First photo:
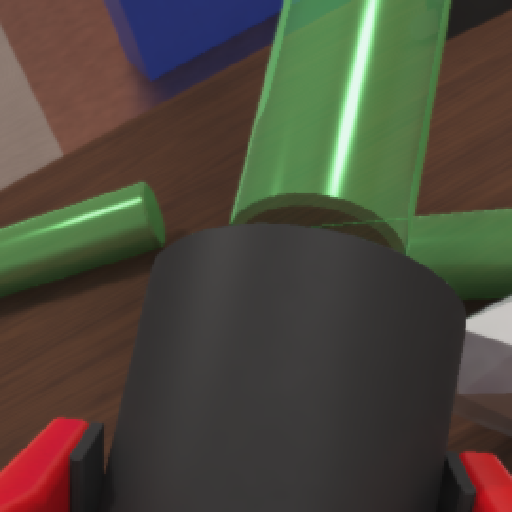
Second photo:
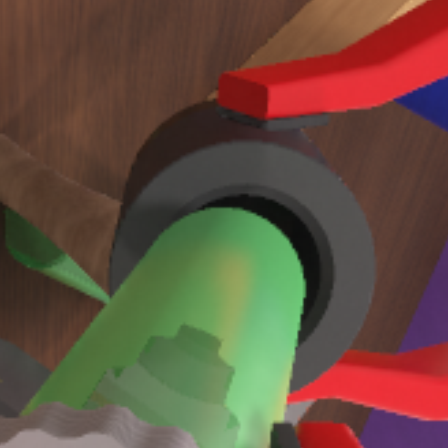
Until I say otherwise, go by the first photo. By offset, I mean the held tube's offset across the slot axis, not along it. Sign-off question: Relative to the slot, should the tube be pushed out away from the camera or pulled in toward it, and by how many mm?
In toward the camera, 3.5 mm
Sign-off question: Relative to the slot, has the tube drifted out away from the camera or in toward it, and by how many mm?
Out away from the camera, 3.5 mm
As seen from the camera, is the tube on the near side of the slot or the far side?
far
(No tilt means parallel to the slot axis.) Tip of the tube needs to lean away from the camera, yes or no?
Yes
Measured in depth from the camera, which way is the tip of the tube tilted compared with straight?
Toward the camera
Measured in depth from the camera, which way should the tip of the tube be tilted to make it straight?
Away from the camera
